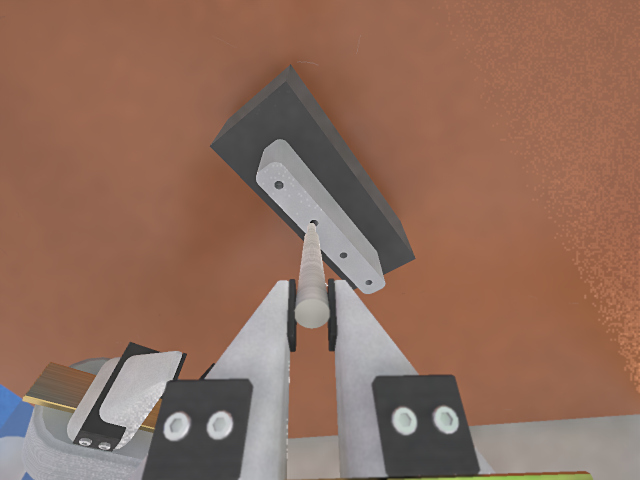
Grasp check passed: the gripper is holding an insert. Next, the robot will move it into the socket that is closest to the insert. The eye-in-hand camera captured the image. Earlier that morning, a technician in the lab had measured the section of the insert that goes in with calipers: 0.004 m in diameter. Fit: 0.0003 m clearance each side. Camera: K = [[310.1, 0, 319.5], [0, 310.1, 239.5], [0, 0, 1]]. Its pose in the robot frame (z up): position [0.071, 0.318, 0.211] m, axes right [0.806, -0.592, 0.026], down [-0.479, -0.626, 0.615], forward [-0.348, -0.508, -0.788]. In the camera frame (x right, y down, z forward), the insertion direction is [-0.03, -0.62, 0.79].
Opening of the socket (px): (314, 223)
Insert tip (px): (311, 226)
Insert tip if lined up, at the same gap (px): (314, 230)
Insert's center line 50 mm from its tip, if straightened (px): (312, 302)
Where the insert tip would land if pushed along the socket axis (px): (311, 219)

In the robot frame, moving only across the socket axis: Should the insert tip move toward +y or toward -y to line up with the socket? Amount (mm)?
-y, 2.9 mm

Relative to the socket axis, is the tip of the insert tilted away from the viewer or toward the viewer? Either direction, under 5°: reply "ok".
Away

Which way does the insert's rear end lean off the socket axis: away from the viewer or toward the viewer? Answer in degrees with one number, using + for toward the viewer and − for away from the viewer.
+15

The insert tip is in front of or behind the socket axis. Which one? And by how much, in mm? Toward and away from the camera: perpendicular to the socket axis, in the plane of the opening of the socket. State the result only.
In front, 2.6 mm

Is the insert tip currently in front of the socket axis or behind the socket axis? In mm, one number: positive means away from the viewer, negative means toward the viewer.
-2.6

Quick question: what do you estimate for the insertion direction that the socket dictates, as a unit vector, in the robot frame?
[0.00, 0.00, -1.00]

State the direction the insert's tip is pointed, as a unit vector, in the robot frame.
[-0.15, -0.20, -0.97]

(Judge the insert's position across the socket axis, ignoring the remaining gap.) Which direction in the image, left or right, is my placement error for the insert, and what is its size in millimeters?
Left, 1.3 mm
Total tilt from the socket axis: 15°
